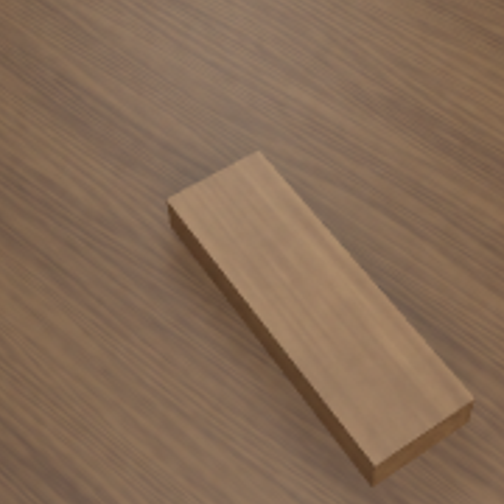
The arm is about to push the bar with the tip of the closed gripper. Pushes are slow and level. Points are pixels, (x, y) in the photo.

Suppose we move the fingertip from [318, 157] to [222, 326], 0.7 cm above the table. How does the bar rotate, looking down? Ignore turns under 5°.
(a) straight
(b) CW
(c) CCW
c
